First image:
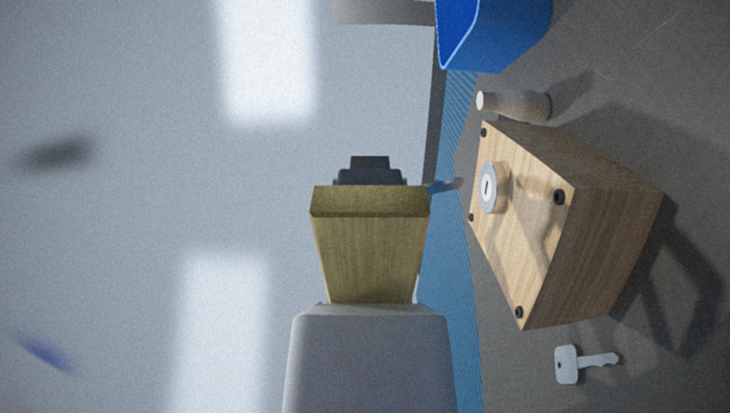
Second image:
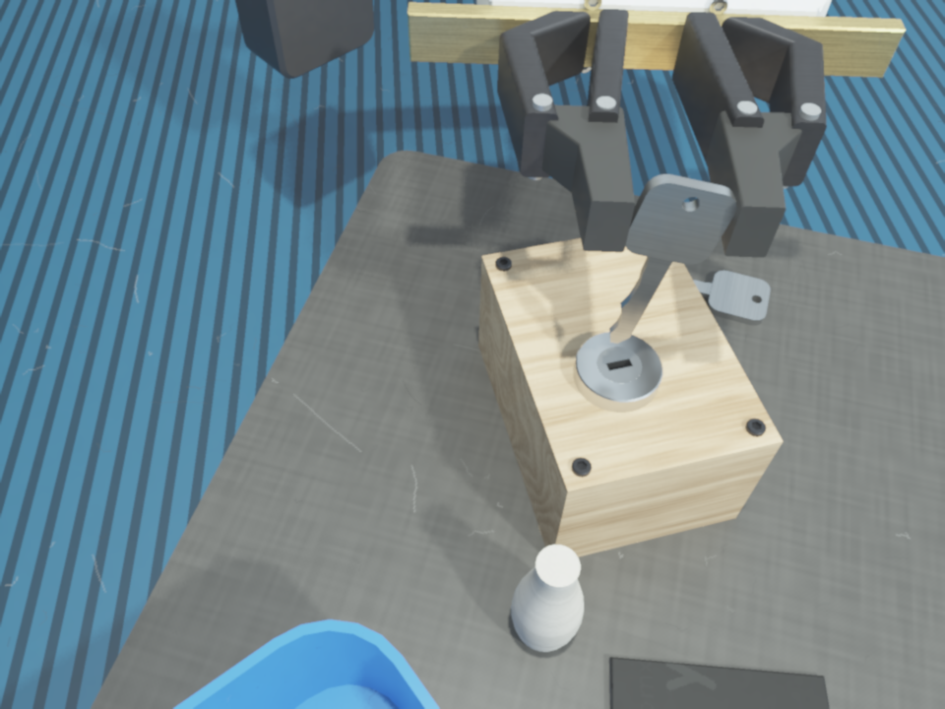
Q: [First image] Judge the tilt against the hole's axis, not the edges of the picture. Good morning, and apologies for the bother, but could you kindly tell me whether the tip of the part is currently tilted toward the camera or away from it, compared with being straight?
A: Toward

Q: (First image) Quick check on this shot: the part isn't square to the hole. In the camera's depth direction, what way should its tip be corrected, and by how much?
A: Away from the camera, 4°

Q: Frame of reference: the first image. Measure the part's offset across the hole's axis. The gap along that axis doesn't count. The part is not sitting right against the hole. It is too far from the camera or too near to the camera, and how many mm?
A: Too near to the camera, by 1.8 mm.

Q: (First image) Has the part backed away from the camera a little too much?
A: No

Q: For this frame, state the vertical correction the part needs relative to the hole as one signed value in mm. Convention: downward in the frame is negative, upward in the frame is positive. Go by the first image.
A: -3.0 mm

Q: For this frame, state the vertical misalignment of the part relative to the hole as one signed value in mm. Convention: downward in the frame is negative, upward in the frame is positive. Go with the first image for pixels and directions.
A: +3.0 mm

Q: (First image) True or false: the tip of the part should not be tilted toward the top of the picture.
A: True
